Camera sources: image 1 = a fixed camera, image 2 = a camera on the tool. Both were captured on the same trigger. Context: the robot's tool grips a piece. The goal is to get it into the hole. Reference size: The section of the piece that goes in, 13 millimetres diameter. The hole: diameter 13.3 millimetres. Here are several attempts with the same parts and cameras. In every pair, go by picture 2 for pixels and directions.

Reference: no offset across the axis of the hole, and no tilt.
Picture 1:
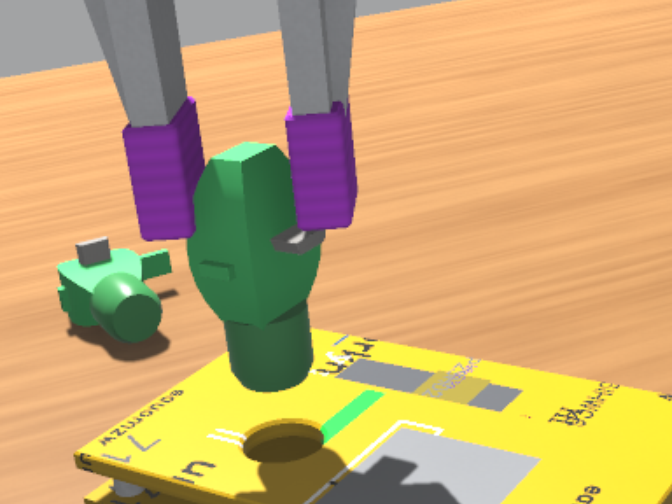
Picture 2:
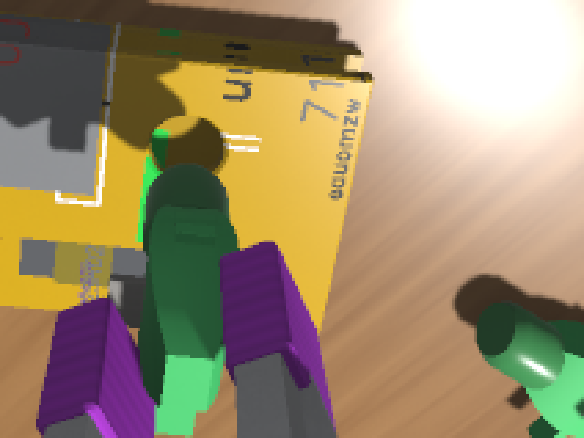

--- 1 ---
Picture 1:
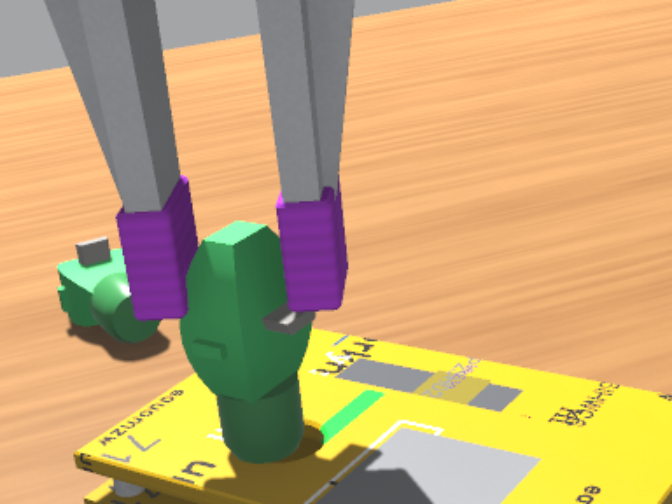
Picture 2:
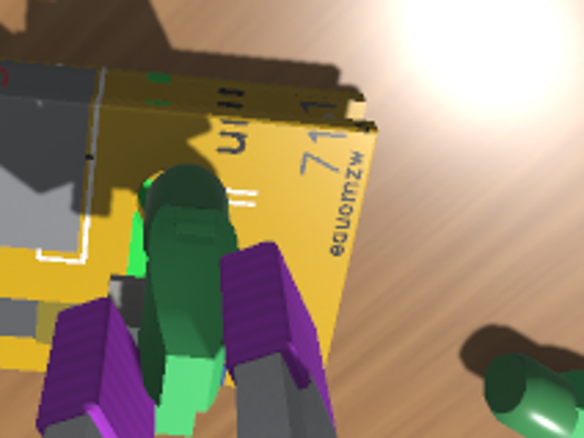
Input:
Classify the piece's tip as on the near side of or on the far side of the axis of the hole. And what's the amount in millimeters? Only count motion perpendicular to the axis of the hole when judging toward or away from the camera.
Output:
near side, 2.9 mm
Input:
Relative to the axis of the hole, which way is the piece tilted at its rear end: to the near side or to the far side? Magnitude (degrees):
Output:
near side, 1°
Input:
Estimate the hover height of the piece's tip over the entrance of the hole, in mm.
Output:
0.2 mm

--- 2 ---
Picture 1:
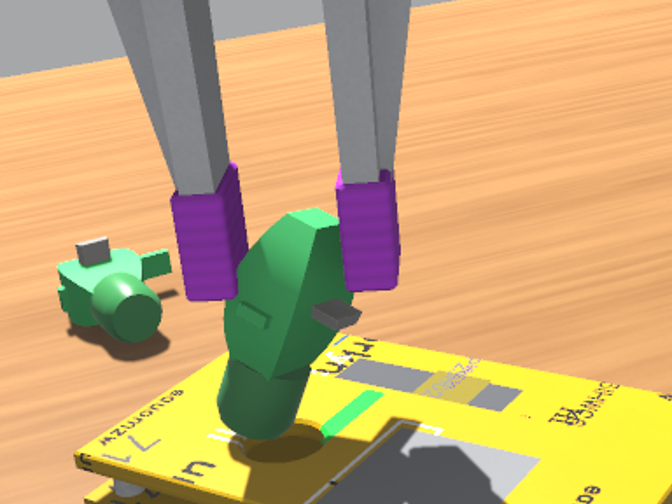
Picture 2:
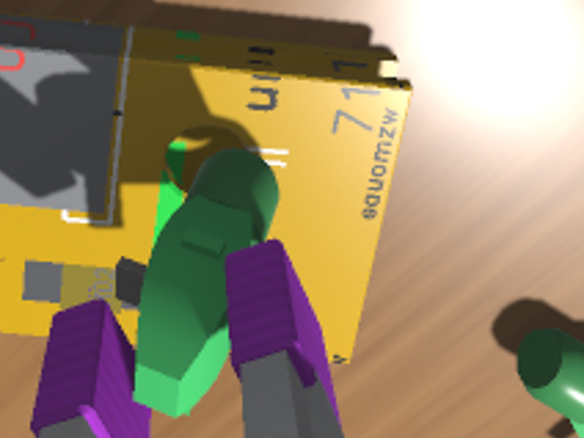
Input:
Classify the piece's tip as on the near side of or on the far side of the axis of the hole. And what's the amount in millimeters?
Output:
far side, 0.6 mm
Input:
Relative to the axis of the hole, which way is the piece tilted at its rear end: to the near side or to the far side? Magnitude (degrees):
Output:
far side, 10°
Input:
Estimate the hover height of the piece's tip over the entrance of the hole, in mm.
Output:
2.2 mm

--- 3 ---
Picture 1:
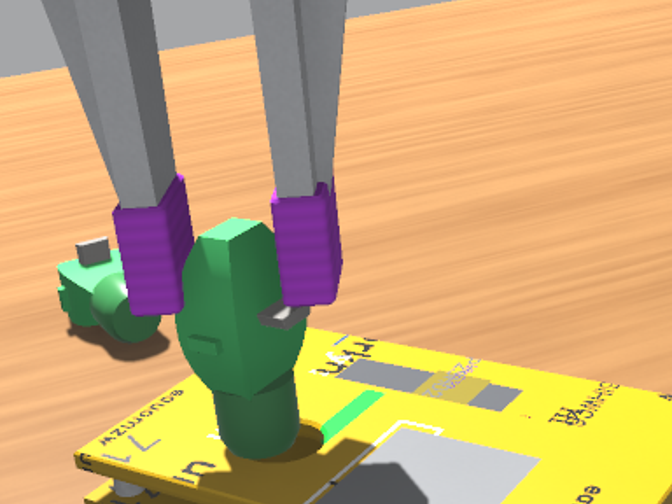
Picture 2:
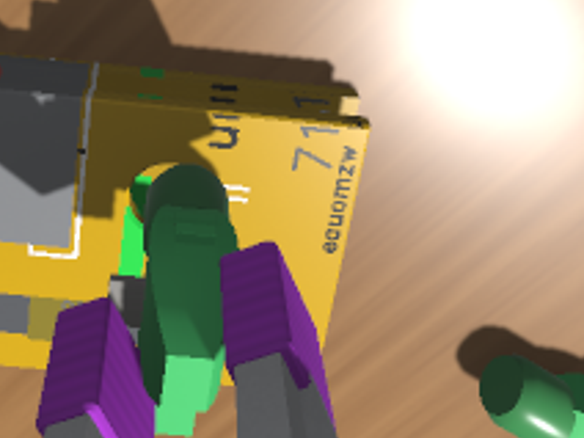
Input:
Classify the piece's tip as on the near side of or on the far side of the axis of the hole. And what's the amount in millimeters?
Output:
near side, 2.0 mm
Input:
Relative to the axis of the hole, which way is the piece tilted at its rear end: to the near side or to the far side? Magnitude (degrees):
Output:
0°
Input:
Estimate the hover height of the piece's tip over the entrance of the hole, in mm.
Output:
0.1 mm

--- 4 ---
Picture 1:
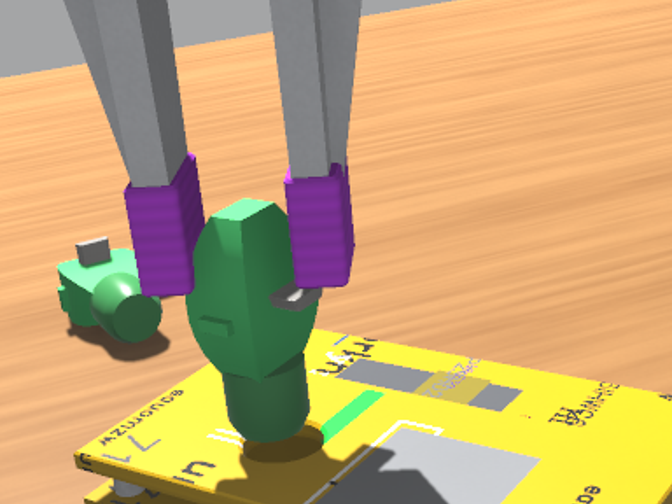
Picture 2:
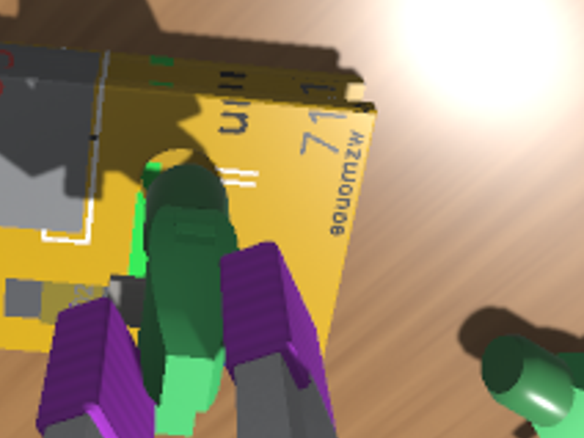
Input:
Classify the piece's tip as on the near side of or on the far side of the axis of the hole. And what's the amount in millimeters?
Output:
near side, 1.3 mm
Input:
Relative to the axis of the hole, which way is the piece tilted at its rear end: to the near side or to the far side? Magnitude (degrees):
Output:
0°
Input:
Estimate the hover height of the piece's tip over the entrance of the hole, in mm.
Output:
3.2 mm

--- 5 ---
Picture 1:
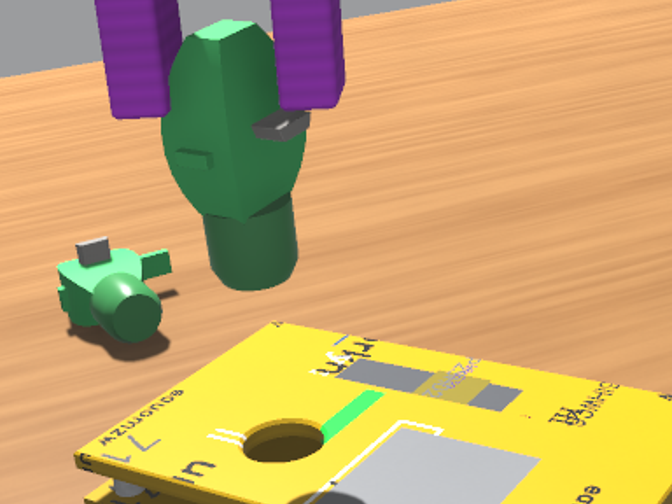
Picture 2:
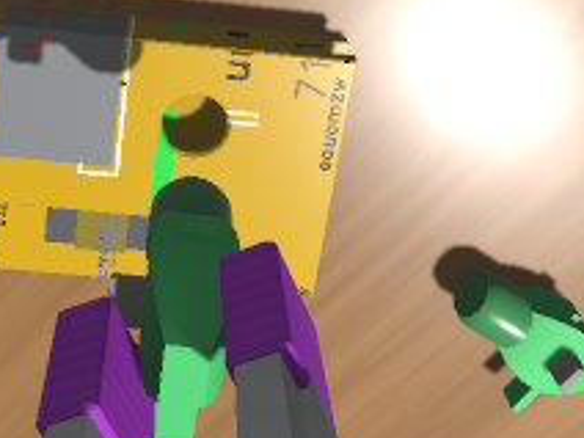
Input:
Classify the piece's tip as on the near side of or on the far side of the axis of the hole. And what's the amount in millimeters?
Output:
near side, 2.5 mm
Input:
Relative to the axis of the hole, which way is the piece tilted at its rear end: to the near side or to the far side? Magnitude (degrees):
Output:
near side, 3°
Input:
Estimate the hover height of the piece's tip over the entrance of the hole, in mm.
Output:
29.5 mm
